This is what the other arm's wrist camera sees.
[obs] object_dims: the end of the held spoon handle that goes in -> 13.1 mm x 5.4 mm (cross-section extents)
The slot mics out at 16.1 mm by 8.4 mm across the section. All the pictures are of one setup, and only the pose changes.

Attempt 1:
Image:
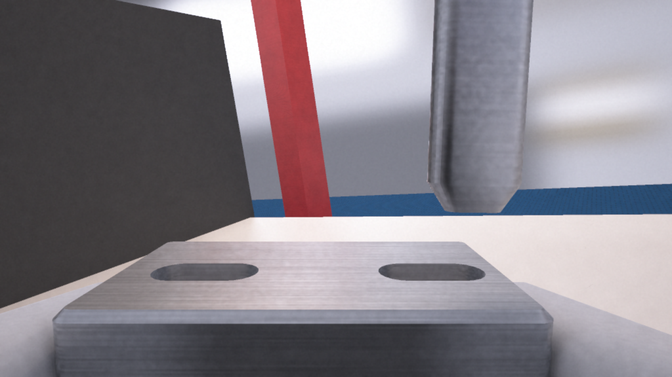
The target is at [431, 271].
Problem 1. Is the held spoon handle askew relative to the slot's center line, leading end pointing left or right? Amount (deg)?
left, 1°
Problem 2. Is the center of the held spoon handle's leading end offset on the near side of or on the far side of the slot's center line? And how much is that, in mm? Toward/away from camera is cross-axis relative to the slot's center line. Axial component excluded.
near side, 2 mm
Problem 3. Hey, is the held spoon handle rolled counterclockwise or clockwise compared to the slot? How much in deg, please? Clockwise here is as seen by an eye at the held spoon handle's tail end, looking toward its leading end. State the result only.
counterclockwise, 3°
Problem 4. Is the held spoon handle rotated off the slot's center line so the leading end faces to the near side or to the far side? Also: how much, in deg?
near side, 1°
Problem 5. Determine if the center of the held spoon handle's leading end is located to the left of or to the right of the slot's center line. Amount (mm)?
right, 6 mm
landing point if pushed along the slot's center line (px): [469, 280]
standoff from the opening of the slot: 10 mm

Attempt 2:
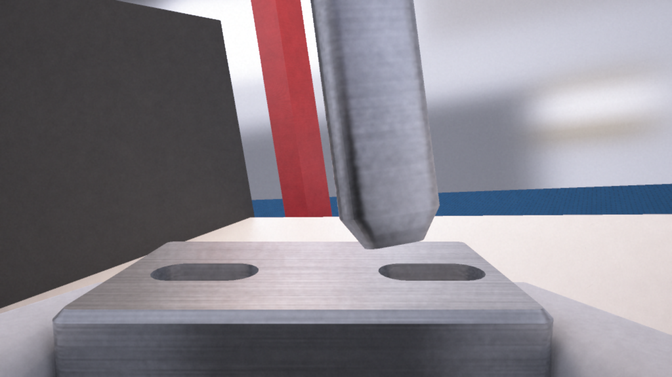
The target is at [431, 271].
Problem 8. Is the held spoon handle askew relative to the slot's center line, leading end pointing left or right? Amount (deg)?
right, 8°
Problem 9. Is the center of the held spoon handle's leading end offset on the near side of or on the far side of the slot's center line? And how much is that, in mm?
near side, 12 mm
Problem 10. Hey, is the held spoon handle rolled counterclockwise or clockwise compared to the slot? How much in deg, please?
counterclockwise, 15°
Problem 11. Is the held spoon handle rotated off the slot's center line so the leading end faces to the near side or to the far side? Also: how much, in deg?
near side, 4°
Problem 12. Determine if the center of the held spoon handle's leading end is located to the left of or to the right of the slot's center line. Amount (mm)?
left, 5 mm
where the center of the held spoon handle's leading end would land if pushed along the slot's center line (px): [393, 297]
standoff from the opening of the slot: 7 mm

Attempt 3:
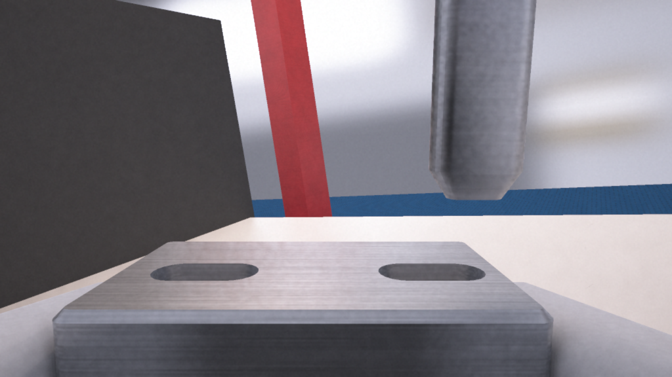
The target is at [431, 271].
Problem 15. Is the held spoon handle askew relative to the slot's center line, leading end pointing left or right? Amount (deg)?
left, 1°
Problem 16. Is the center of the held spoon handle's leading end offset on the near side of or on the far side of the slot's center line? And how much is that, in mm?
near side, 1 mm
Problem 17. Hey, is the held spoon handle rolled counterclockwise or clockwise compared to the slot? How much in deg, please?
0°
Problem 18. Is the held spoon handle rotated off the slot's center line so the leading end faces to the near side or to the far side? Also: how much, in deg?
far side, 3°
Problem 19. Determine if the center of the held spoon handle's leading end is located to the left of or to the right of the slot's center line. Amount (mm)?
right, 6 mm
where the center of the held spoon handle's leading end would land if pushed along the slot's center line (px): [470, 277]
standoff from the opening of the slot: 12 mm

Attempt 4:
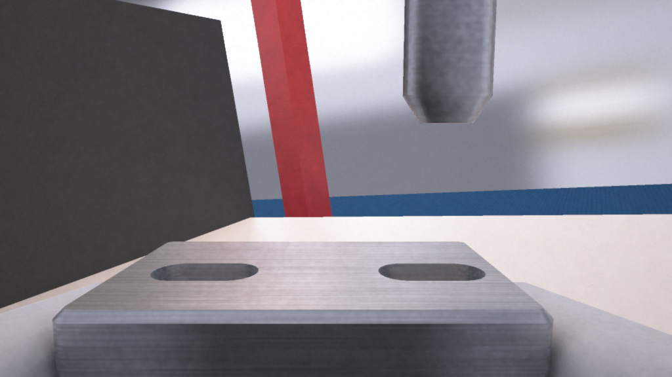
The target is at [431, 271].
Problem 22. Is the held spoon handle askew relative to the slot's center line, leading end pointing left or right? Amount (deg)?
0°
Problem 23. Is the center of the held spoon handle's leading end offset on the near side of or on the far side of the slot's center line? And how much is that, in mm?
far side, 2 mm
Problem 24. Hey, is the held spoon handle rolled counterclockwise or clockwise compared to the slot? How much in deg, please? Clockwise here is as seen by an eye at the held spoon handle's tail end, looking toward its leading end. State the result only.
clockwise, 2°
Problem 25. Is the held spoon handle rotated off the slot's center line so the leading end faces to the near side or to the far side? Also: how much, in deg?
0°
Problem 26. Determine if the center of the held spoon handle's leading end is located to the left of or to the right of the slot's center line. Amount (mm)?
right, 2 mm
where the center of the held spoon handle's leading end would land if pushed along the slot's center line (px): [441, 268]
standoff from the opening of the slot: 22 mm

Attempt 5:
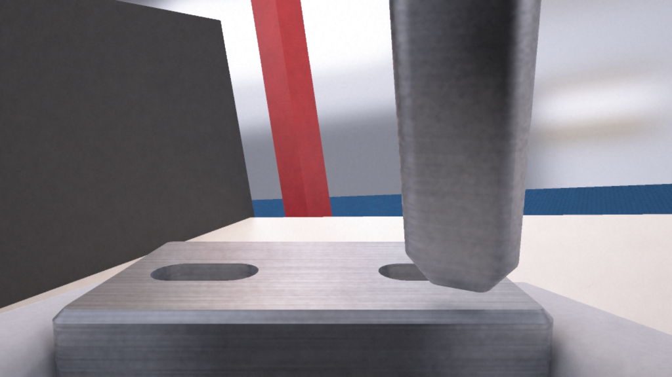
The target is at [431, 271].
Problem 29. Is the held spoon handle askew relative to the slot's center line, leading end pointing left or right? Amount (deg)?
right, 2°
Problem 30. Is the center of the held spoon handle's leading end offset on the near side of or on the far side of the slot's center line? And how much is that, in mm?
near side, 12 mm
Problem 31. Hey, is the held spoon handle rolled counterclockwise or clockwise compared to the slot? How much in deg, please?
clockwise, 25°
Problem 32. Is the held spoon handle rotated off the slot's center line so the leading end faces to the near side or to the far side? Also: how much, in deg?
far side, 21°
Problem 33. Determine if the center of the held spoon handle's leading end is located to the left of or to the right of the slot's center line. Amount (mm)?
right, 4 mm
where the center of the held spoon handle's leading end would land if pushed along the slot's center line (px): [458, 302]
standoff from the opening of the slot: 3 mm

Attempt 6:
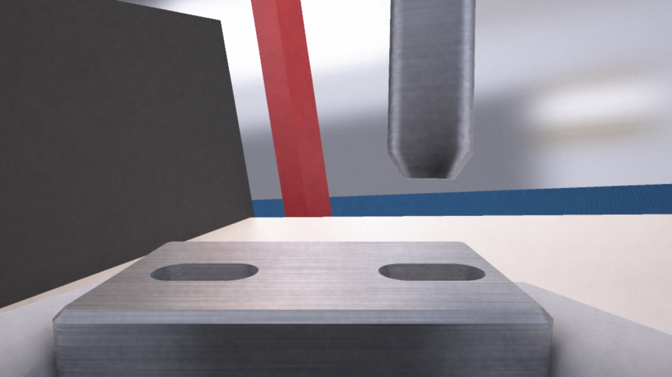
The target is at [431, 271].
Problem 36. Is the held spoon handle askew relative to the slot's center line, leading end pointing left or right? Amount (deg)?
0°
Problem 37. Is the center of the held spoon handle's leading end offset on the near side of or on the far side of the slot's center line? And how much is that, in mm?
far side, 2 mm
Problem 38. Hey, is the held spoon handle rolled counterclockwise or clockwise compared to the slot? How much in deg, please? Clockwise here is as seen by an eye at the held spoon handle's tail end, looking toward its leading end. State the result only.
clockwise, 14°
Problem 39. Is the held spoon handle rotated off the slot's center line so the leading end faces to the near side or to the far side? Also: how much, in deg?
near side, 9°
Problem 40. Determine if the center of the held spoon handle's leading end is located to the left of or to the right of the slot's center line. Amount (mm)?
left, 1 mm
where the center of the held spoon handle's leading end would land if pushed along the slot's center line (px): [426, 266]
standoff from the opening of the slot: 14 mm

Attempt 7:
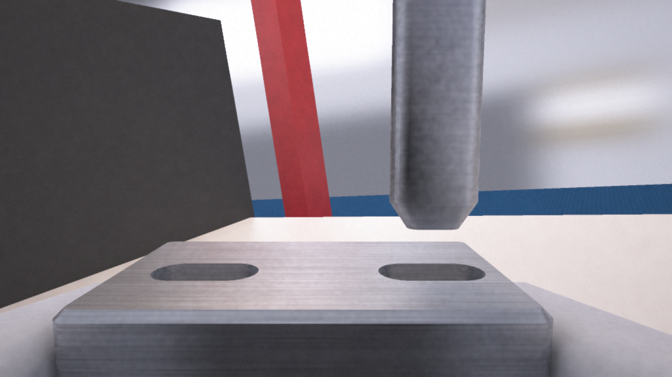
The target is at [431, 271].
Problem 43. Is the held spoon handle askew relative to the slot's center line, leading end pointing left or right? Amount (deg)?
0°
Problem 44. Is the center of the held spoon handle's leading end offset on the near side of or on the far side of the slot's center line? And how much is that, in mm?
0 mm
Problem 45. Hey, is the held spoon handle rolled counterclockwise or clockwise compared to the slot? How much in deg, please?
0°
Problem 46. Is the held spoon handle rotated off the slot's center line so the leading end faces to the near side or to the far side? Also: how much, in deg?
0°
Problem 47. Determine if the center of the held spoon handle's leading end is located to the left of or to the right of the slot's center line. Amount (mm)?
0 mm
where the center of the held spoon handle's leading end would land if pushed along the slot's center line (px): [431, 271]
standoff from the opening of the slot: 7 mm

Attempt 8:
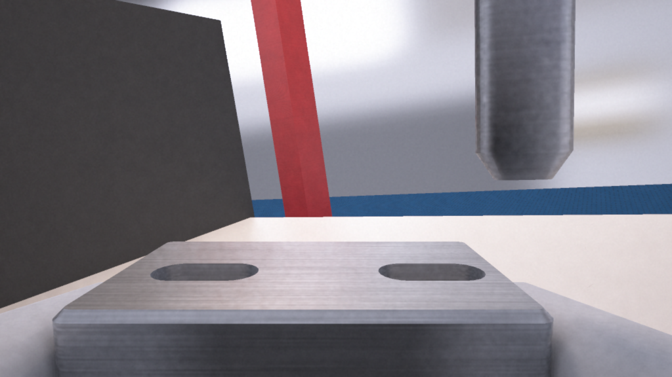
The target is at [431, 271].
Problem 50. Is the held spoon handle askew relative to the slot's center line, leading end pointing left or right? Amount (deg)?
right, 3°
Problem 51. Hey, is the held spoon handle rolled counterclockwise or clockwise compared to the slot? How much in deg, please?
clockwise, 11°
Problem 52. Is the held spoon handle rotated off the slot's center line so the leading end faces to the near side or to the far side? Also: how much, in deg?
near side, 1°
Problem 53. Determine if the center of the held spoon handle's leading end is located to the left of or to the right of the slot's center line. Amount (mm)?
right, 12 mm
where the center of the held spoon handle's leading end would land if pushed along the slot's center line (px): [517, 274]
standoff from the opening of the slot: 14 mm
